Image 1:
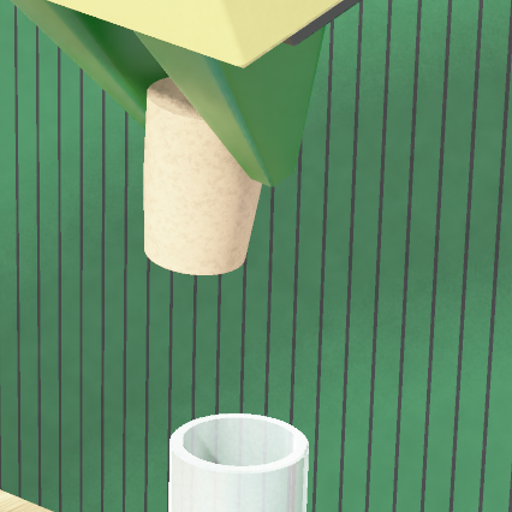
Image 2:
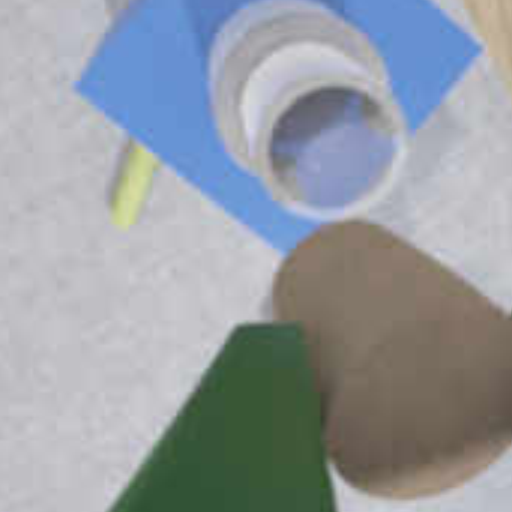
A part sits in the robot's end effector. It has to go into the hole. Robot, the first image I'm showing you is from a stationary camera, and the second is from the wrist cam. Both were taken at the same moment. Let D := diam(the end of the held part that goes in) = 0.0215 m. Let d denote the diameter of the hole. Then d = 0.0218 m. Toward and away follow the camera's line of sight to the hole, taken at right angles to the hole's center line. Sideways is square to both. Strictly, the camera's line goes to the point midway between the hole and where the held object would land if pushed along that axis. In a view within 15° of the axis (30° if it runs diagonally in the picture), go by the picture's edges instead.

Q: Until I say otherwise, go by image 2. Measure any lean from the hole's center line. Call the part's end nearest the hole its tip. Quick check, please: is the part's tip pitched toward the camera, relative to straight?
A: Yes

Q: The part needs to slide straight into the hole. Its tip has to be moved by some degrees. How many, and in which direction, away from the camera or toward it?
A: 3.6 degrees, away from the camera.

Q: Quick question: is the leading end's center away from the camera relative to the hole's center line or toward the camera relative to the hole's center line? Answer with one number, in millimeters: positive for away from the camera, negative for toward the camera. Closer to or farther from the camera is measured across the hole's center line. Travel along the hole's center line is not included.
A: 4.5

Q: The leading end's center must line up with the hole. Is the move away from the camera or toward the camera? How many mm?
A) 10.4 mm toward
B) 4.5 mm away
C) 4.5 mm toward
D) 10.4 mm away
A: C

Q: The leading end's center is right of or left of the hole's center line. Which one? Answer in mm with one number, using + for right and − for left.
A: -7.8

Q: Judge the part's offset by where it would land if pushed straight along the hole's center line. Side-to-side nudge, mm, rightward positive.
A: 7.8 mm

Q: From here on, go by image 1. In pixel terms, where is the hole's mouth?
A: [239, 441]

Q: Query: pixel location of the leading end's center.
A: [194, 252]

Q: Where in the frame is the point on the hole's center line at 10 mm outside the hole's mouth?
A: [240, 392]

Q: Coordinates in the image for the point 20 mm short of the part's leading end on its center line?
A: [205, 152]

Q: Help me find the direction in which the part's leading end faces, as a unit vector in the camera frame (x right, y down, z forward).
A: [-0.10, 0.92, 0.38]

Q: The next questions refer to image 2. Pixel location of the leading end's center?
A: [343, 286]

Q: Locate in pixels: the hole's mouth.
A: [333, 148]

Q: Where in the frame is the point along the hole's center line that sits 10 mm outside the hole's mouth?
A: [344, 166]

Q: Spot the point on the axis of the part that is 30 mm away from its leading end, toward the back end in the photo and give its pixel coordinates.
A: [436, 407]

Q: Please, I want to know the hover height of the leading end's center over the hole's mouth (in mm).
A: 37.7 mm

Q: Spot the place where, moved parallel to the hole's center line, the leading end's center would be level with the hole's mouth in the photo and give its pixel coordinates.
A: [302, 192]

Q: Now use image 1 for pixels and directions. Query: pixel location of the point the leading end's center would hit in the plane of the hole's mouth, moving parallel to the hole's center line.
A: [191, 441]
